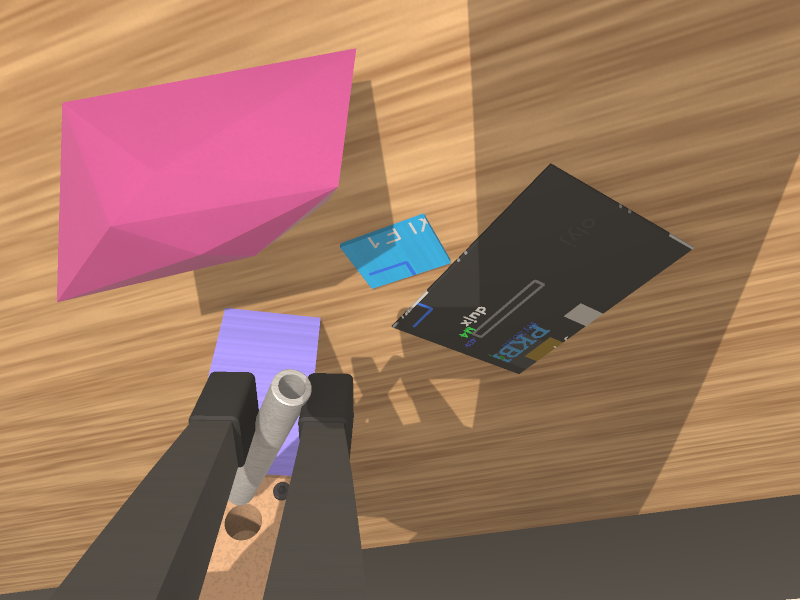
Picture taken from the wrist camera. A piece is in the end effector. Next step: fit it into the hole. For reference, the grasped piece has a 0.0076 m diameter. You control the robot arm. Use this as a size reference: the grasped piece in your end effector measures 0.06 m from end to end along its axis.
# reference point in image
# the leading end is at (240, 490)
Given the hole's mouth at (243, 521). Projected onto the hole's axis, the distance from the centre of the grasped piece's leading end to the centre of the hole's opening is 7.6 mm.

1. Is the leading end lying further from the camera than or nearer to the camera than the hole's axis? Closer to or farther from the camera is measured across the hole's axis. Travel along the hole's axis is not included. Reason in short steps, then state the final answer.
Leading end at (240, 490), hole at (243, 521)
Gap along the axis ≈ 7.6 mm
Pushed straight in, it lands at (241, 501)
Its miss has a component of 20.2 px further from the camera
Scale that way ≈ 3.65 px/mm
Offset = 20.2 / 3.65 = 5.5 mm
Answer: further

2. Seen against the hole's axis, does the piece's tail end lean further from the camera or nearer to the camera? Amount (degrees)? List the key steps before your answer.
Leading end at (240, 490)
50 mm back along its center line: (280, 409)
If it were straight, that would be at (233, 392)
The difference has a component of 20.4 px nearer to the camera
At about 4.38 px/mm, that's 20.4 / 4.38 = 4.7 mm
Its tail end leans asin(4.7 / 50) = 5° that way, so its leading end points further from the camera
Answer: nearer, 5°

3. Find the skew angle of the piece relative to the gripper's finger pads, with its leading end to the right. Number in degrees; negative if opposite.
-20

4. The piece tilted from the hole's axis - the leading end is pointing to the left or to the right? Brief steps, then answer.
Leading end at (240, 490)
50 mm back along its center line: (280, 409)
If it were straight, that would be at (233, 392)
The difference has a component of 45.5 px to the right
At about 5.19 px/mm, that's 45.5 / 5.19 = 8.8 mm
Its tail end leans asin(8.8 / 50) = 10° that way, so its leading end points to the left
Answer: left

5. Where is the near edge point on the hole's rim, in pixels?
(244, 540)

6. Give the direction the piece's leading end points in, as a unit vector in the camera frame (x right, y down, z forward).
[-0.37, 0.57, 0.73]
